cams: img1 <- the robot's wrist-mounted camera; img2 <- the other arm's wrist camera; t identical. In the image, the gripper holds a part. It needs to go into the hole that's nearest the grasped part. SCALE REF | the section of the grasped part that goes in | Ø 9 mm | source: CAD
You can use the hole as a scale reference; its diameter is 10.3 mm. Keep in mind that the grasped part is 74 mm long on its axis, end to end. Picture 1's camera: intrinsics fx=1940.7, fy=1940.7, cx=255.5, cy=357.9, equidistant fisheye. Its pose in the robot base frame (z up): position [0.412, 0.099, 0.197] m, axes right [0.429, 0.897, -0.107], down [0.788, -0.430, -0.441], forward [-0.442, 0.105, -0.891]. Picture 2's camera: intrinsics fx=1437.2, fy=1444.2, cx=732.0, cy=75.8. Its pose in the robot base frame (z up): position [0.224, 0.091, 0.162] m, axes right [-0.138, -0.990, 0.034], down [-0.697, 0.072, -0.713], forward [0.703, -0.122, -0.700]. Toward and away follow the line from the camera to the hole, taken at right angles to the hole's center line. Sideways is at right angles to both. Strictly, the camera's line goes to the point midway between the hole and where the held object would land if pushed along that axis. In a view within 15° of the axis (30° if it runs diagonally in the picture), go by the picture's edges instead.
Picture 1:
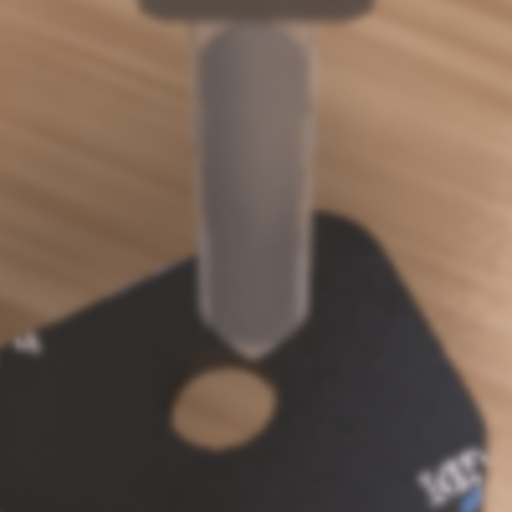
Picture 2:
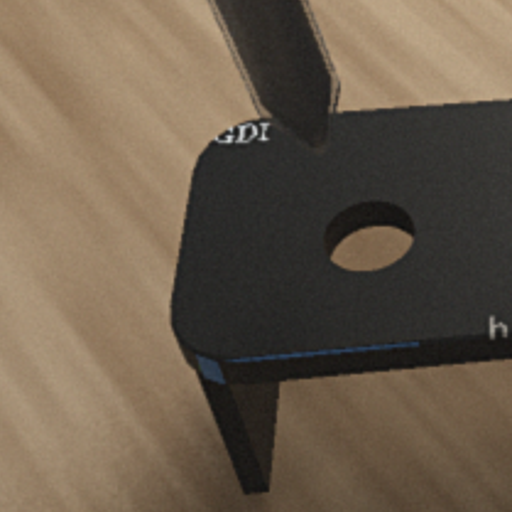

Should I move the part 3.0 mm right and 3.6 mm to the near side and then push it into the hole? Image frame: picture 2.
No. Swing the part's top 6° right, pivoting on its tip. Then make that move, and slide it straight in.
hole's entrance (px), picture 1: (220, 397)
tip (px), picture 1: (253, 346)
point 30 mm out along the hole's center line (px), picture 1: (174, 239)
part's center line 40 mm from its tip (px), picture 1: (253, 70)
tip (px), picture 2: (319, 146)
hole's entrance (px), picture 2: (369, 235)
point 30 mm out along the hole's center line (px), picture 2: (326, 43)
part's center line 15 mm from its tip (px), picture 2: (278, 47)
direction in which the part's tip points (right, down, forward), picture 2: [0.08, 0.71, 0.70]
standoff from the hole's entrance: 12.3 mm
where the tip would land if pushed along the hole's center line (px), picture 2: (337, 218)
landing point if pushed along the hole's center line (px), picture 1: (268, 404)
